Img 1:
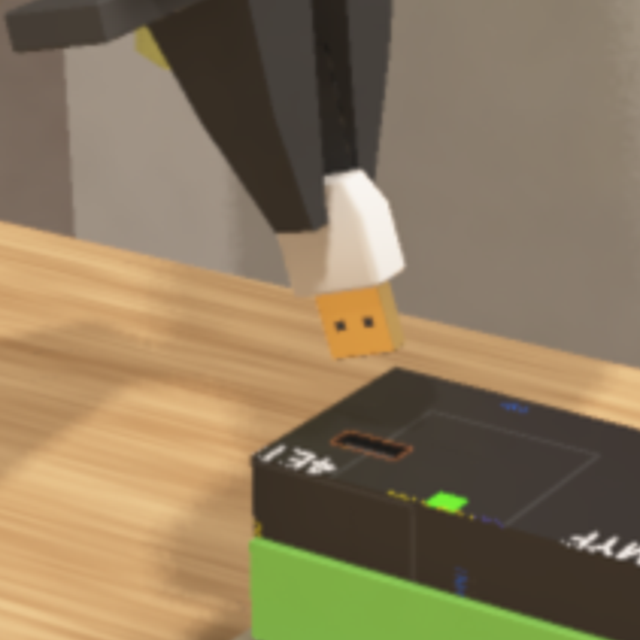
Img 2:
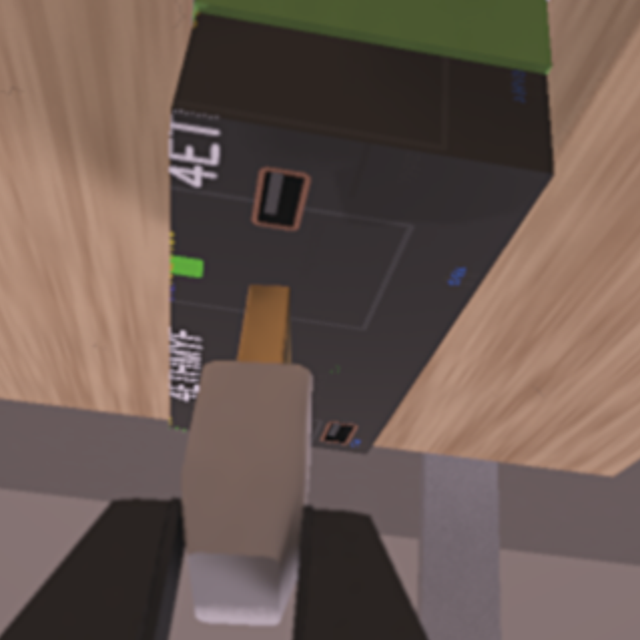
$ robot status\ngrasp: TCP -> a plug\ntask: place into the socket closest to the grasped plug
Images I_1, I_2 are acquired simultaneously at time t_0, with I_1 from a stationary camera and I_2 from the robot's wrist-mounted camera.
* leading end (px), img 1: (369, 352)
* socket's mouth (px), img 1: (371, 445)
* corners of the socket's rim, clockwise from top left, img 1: (331, 442), (348, 431), (410, 448), (394, 459)
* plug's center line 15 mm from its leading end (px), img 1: (345, 266)
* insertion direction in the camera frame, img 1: [-0.04, 0.91, 0.41]
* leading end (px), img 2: (271, 321)
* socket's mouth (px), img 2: (280, 200)
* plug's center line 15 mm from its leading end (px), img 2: (255, 438)
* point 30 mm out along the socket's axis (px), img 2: (242, 444)
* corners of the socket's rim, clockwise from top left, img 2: (264, 169), (306, 176), (293, 228), (255, 222)
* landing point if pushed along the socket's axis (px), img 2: (289, 197)
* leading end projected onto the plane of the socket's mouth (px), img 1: (370, 442)

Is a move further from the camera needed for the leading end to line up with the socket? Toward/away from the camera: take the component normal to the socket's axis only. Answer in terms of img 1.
no

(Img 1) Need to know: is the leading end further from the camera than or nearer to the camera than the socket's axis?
further

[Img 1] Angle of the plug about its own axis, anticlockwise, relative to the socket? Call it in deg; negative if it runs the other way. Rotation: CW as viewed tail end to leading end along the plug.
8

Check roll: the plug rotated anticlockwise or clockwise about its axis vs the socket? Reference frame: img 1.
anticlockwise

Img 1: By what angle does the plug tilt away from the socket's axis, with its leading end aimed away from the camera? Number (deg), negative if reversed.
-10

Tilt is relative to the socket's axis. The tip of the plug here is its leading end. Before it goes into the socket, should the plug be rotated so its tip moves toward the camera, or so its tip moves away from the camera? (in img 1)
It should be rotated so its tip moves away from the camera.

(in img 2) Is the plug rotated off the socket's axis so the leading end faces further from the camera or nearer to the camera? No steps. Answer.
further
